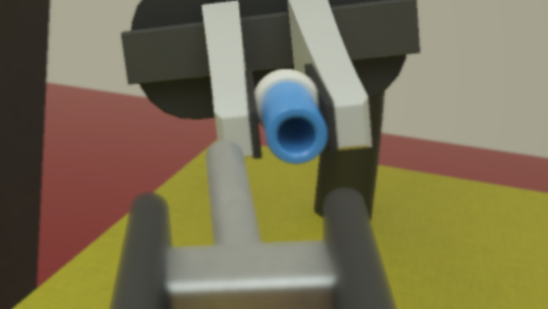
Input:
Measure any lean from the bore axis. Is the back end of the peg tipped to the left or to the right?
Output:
right

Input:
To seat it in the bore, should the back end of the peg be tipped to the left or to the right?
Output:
left

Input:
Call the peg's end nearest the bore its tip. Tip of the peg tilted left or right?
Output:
Left

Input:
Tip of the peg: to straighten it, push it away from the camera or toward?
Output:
Away

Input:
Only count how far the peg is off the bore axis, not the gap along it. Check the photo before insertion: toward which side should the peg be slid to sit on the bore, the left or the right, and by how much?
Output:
The right, 13 mm

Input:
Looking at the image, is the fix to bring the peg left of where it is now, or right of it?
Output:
The fix is to bring it right.
